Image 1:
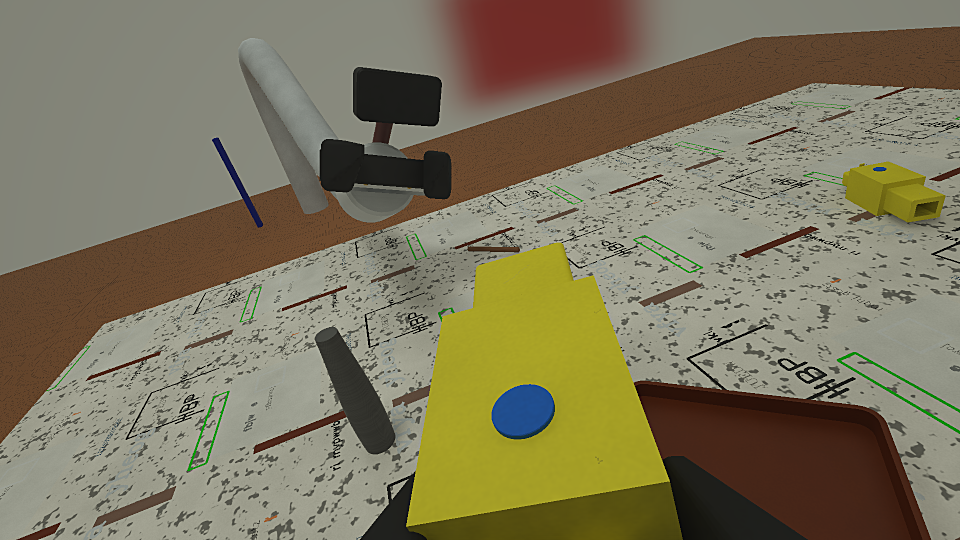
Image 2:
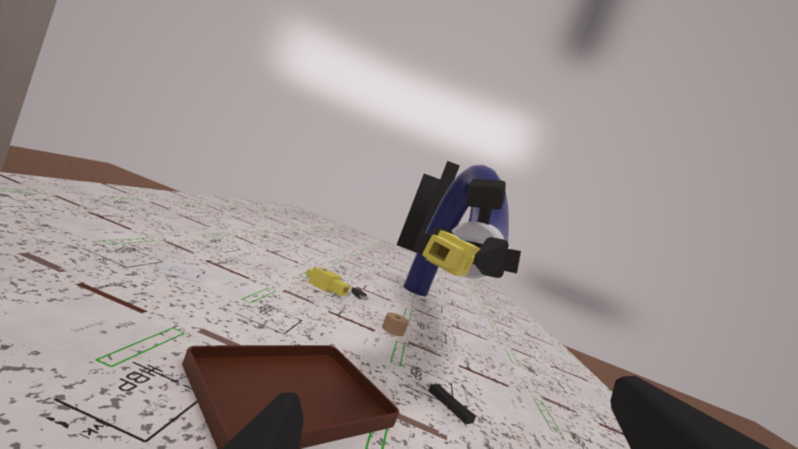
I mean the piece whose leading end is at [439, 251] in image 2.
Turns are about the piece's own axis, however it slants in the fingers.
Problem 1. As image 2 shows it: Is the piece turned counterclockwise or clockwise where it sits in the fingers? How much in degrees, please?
17 deg clockwise
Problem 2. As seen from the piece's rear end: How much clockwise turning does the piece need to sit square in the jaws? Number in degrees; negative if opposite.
17
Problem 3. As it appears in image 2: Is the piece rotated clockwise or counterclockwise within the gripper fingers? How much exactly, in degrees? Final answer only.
17 deg clockwise
